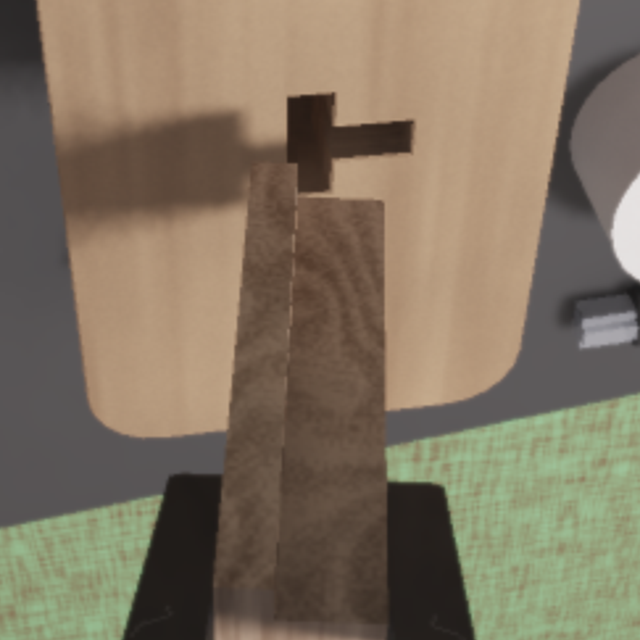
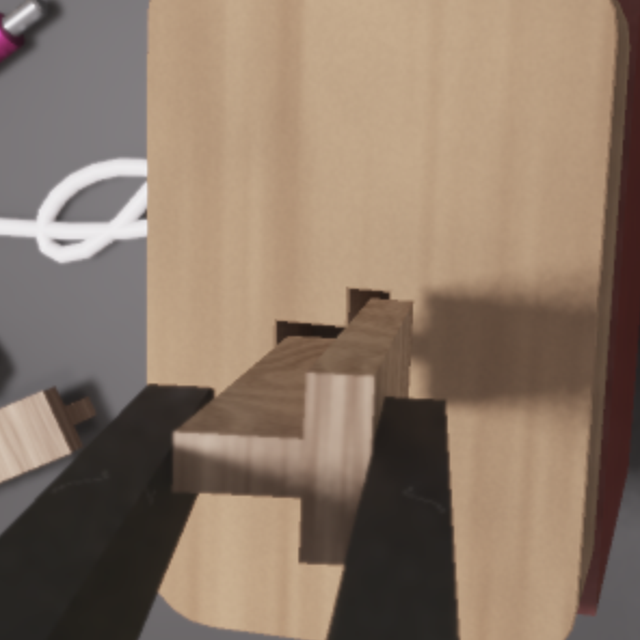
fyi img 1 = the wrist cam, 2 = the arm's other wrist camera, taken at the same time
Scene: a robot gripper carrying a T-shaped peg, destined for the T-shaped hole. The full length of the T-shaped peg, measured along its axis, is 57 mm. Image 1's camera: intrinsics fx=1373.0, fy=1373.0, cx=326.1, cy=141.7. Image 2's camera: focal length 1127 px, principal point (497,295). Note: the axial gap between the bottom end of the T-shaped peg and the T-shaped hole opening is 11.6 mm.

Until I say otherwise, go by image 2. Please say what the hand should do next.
Swing the T-shaped peg's rear end 11 deg left and 3 deg down in the image, pivoting on its leading end. Move the T-shaped peg 6.4 mm left and 0.7 mm down in the image. Then guide it straight in.
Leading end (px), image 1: (317,211)
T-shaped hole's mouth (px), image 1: (350,143)
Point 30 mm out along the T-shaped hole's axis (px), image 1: (397,304)
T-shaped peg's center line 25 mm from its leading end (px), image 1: (311,369)
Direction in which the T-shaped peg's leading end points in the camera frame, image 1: [0.02, -0.68, 0.73]
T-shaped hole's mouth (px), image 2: (331,344)
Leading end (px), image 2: (349,358)
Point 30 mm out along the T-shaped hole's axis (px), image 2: (250,393)
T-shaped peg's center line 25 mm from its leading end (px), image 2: (323,394)
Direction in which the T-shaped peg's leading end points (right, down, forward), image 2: [-0.02, -0.11, 0.99]
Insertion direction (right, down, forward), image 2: [0.18, -0.15, 0.97]
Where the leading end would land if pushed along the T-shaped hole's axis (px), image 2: (373,341)
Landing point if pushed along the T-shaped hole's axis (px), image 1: (302,153)
